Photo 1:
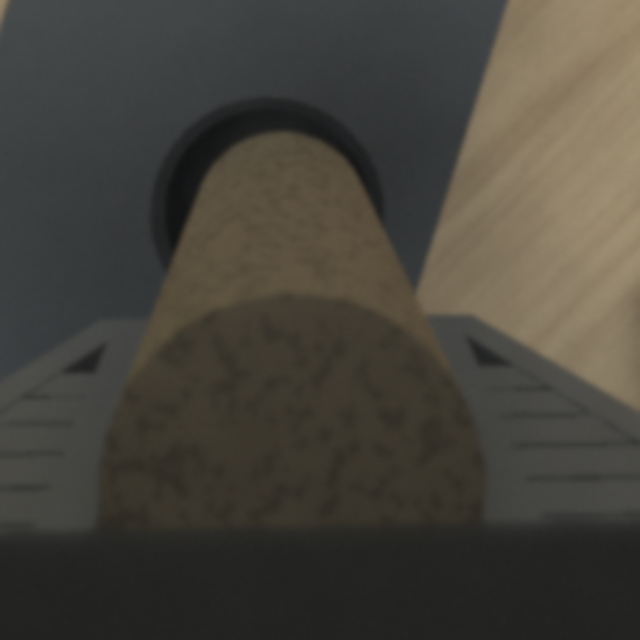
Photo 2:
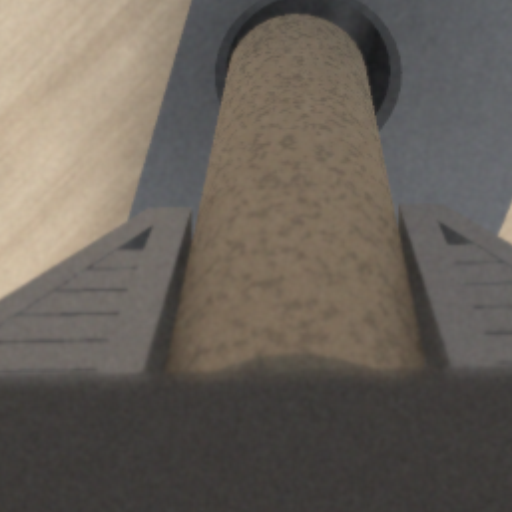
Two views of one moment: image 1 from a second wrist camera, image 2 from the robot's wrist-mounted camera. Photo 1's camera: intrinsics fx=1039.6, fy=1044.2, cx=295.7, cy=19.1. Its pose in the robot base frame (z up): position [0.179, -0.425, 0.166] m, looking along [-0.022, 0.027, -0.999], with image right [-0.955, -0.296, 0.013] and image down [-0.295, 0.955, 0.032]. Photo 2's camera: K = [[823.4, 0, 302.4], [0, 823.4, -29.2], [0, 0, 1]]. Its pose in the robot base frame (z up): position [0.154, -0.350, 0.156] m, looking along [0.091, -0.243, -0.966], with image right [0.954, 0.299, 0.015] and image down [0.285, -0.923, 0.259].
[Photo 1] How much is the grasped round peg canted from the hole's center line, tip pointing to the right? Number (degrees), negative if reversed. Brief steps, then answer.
Tip at [281, 219]
50 mm back along its center line: [287, 352]
If it were straight, that would be at [281, 362]
The difference has a component of 6.2 px to the right
At about 12.79 px/mm, that's 6.2 / 12.79 = 0.5 mm
Its back end leans asin(0.5 / 50) = 1° that way, so its tip points to the left
=> -1
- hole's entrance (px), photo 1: [267, 214]
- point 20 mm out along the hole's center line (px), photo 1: [264, 254]
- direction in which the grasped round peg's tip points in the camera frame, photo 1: [-0.02, -0.02, 1.00]
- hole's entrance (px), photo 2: [308, 77]
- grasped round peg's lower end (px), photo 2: [297, 79]
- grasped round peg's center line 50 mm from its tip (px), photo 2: [296, 280]
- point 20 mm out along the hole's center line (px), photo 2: [311, 133]
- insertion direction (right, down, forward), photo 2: [-0.02, -0.26, 0.97]
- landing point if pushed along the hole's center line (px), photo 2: [296, 75]
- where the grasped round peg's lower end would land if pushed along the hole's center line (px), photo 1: [281, 216]
